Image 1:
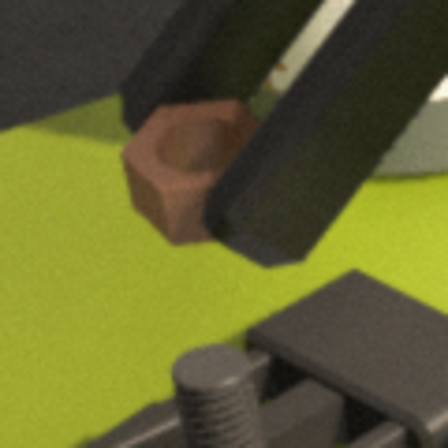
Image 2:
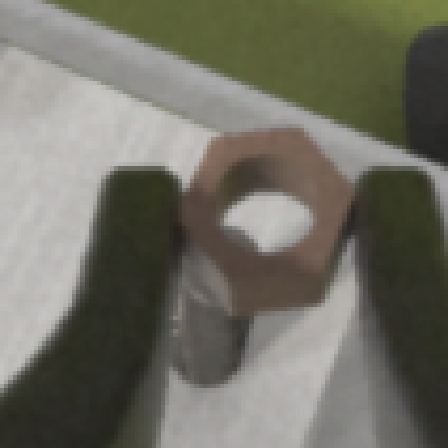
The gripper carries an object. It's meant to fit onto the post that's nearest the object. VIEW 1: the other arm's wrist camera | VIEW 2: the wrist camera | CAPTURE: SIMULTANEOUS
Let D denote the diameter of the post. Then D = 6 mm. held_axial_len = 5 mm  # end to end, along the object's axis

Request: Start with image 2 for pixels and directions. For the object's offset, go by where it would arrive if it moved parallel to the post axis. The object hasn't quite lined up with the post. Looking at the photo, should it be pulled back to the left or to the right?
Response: It should be pulled back to the left.
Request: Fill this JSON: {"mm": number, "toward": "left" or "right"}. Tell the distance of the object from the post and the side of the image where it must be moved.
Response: {"mm": 3, "toward": "left"}
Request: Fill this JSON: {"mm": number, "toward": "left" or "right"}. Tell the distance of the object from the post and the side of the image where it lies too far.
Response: {"mm": 3, "toward": "right"}
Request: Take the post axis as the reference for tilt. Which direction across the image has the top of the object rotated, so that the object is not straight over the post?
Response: Left
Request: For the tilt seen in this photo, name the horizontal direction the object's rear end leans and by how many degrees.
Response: Left, 8.0°
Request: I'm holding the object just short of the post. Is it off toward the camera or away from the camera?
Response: It's off toward the camera.
